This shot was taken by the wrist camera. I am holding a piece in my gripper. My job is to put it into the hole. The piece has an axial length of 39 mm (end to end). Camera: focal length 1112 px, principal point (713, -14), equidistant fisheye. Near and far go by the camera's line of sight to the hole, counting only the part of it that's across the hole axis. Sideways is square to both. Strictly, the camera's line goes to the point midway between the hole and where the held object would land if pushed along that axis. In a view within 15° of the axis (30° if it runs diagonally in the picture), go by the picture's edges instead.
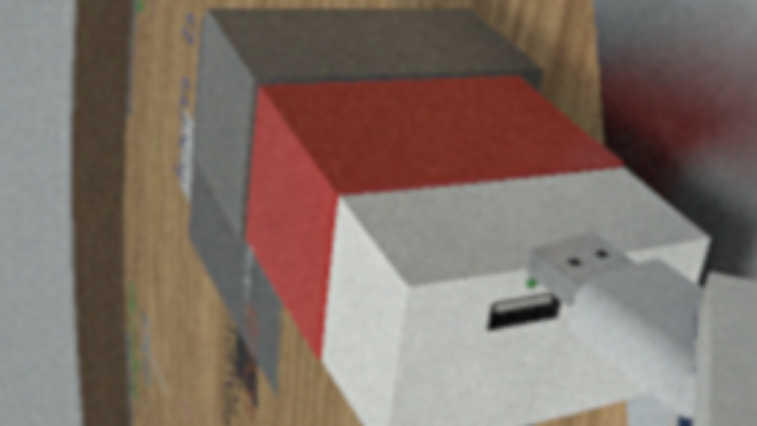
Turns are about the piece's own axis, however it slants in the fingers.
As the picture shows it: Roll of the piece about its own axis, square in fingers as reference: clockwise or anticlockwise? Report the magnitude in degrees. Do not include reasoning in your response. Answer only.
0 degrees

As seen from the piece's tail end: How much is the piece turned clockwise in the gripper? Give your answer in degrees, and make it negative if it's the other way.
0
